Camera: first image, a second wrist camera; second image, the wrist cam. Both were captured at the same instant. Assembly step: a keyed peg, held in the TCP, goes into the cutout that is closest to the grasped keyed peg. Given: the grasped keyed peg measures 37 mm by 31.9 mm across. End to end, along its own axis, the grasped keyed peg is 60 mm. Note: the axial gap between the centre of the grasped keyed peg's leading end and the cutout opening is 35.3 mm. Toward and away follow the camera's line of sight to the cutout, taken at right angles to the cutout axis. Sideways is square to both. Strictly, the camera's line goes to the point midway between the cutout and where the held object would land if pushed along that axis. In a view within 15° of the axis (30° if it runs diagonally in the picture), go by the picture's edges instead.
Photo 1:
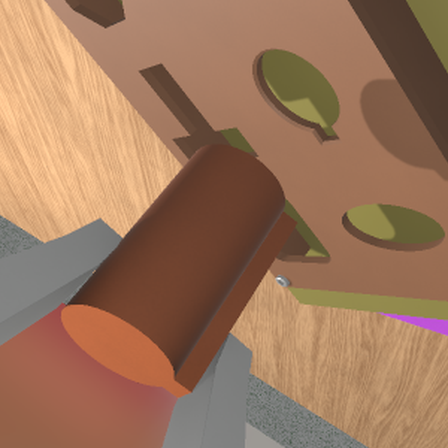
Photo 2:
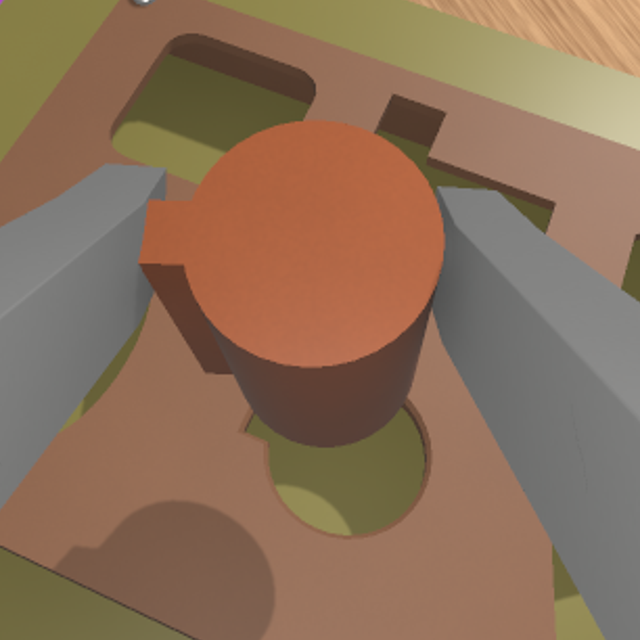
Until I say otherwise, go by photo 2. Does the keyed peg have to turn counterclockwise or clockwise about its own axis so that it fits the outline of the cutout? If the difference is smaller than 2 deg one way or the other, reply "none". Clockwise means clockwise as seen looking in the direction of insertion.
clockwise
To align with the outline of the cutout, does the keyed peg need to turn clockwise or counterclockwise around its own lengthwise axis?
clockwise
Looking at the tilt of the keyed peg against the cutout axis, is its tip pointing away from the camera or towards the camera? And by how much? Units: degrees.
away, 10 deg
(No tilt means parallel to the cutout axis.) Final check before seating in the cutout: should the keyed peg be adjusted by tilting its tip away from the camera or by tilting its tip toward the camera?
It should be adjusted by tilting its tip 10° toward the camera.
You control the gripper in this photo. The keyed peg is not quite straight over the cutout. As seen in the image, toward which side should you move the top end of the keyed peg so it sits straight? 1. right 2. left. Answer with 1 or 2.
1
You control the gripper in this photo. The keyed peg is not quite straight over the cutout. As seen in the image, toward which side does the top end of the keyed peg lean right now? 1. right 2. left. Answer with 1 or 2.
2
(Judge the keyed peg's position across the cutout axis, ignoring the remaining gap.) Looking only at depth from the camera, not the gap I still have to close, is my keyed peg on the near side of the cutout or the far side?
It's on the far side.
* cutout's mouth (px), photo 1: [295, 92]
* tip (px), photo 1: [238, 184]
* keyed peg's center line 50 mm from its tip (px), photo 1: [140, 315]
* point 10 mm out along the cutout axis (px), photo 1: [278, 111]
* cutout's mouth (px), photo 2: [347, 451]
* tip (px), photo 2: [326, 354]
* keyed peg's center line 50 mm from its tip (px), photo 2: [315, 262]
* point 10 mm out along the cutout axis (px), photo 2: [350, 435]
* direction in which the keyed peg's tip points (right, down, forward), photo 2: [0.03, 0.42, 0.91]
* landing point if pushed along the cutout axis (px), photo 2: [318, 422]
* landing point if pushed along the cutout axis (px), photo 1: [302, 112]
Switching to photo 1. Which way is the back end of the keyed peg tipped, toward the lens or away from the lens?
Toward the lens
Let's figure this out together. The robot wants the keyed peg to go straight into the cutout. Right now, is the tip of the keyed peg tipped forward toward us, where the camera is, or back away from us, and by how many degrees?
Back away from us, 9 degrees.
